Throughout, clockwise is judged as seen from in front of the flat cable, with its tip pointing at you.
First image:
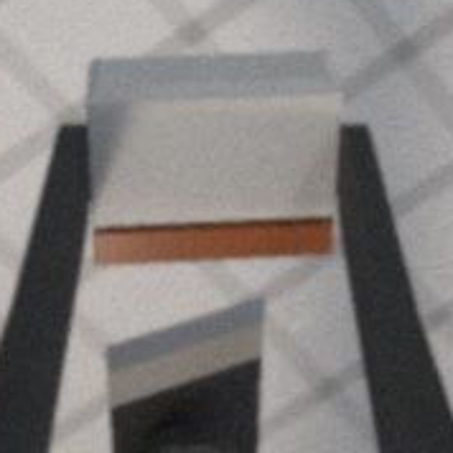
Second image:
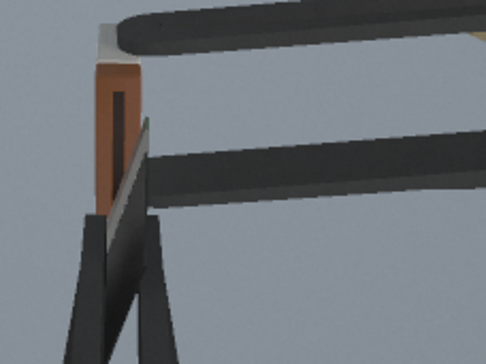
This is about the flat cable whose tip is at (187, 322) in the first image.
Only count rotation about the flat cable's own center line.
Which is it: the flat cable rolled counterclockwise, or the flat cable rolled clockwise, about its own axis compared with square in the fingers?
Counterclockwise
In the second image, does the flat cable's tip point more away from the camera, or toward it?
Away
